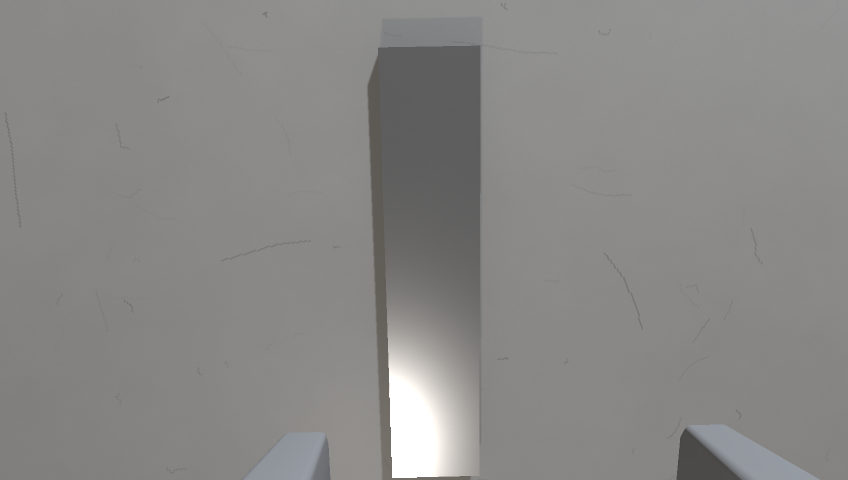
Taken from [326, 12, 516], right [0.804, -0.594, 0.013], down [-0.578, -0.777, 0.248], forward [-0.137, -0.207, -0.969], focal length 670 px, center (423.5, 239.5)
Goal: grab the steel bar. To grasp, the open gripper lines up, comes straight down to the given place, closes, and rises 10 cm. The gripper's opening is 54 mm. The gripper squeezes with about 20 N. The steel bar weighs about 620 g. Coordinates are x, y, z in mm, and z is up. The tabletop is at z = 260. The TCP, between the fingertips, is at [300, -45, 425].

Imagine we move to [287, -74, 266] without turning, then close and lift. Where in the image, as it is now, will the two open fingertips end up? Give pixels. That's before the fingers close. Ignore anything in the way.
[399, 309] and [534, 307]

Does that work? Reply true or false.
false
